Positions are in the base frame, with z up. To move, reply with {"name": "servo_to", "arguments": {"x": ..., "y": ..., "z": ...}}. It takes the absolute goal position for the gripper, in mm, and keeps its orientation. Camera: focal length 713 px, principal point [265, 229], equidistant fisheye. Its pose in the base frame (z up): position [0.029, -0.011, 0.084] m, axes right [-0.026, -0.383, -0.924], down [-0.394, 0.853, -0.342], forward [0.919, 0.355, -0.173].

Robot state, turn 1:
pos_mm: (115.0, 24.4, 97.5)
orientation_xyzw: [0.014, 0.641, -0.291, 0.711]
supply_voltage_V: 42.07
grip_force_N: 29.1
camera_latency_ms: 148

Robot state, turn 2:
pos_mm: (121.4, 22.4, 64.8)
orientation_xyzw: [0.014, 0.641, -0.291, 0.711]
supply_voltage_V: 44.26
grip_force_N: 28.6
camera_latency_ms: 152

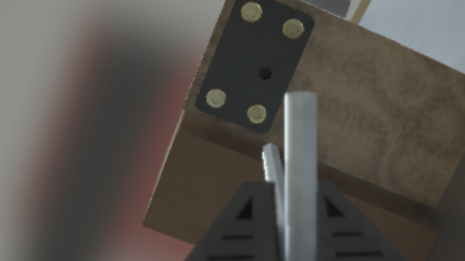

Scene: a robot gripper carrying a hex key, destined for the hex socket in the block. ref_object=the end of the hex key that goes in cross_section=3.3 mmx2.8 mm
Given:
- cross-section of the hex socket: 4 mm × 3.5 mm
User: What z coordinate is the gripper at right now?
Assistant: 64.8 mm

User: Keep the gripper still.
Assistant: {"name": "servo_to", "arguments": {"x": 121.4, "y": 22.4, "z": 64.8}}

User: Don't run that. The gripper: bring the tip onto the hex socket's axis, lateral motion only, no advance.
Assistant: {"name": "servo_to", "arguments": {"x": 121.5, "y": 18.6, "z": 64.6}}
